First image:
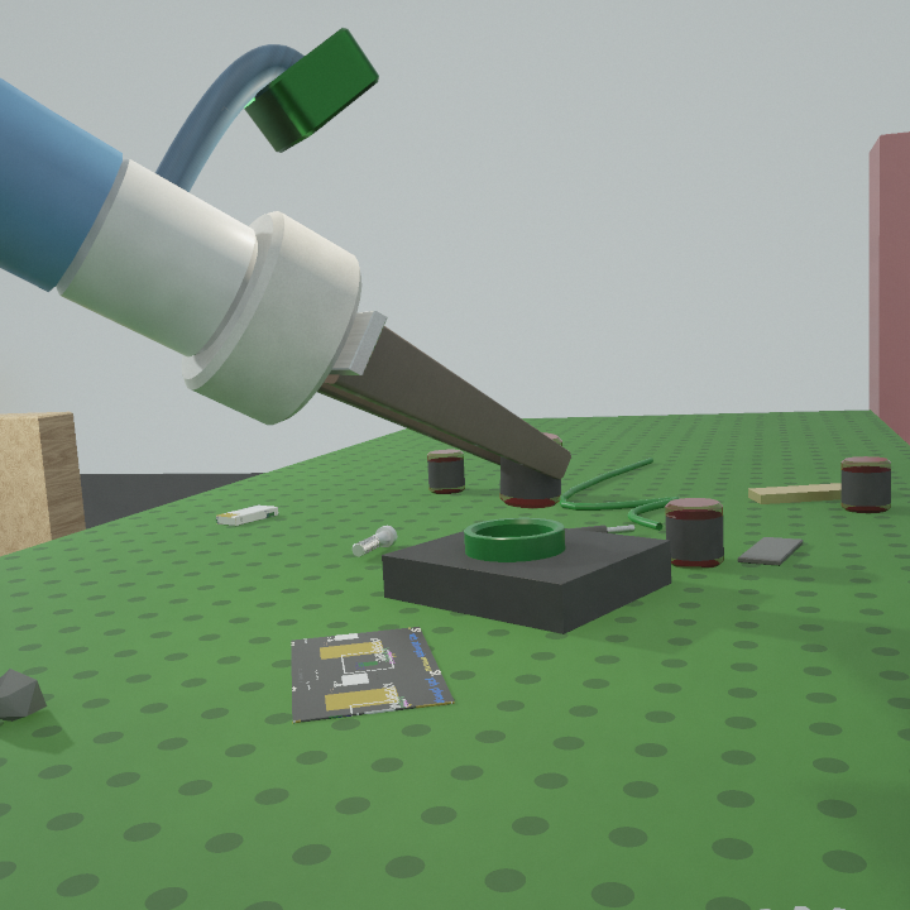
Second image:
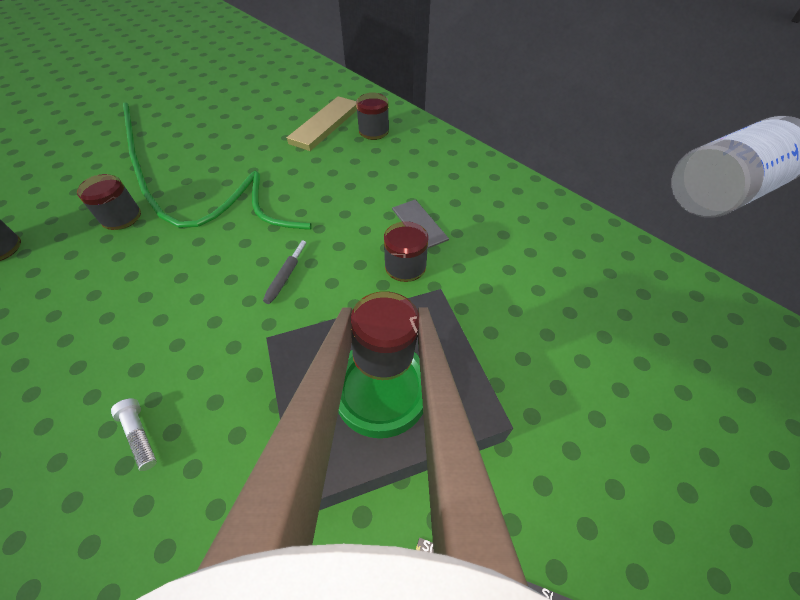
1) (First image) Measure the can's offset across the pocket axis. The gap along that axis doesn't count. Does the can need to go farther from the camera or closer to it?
Closer to the camera, by 3.8 mm.
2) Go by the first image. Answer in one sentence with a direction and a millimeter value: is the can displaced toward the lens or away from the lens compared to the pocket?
It is displaced 3.8 mm away from the lens.
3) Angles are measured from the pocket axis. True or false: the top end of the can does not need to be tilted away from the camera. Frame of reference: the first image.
False
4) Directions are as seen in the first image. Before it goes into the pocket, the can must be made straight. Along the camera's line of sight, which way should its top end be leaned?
Away from the camera
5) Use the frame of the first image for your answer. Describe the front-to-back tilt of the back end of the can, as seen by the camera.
Leaning toward the camera
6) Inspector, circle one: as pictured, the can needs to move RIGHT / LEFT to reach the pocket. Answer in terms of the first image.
Left
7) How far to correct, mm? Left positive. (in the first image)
8.0 mm
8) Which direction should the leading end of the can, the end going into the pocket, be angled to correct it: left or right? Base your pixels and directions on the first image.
right
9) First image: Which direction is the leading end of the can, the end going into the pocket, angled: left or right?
left
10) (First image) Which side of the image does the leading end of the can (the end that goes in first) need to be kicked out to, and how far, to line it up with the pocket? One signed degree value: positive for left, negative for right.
-4°
